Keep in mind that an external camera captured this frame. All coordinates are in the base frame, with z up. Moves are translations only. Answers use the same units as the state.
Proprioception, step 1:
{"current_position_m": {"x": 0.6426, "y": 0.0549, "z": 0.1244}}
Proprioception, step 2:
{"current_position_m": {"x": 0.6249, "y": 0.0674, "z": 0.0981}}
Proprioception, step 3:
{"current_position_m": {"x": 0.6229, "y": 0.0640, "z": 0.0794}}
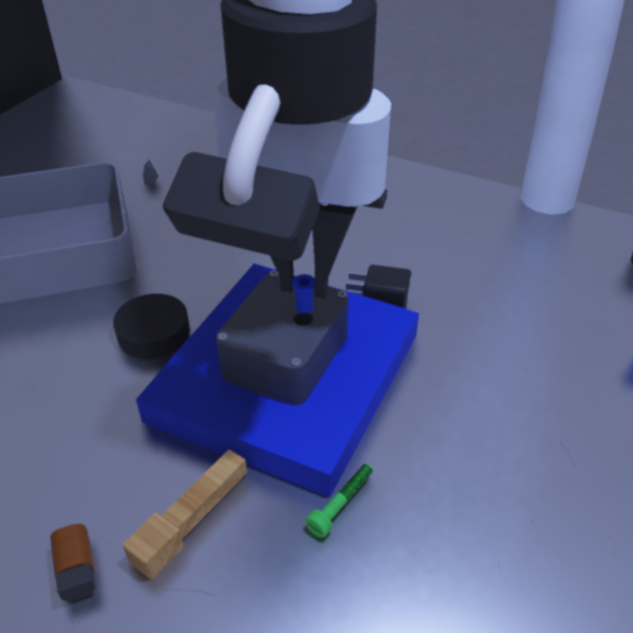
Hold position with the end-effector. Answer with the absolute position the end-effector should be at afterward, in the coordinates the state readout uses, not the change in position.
{"x": 0.6229, "y": 0.0640, "z": 0.0794}
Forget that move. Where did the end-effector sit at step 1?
{"x": 0.6426, "y": 0.0549, "z": 0.1244}
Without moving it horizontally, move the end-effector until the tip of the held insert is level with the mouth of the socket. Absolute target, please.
{"x": 0.6229, "y": 0.0640, "z": 0.0725}
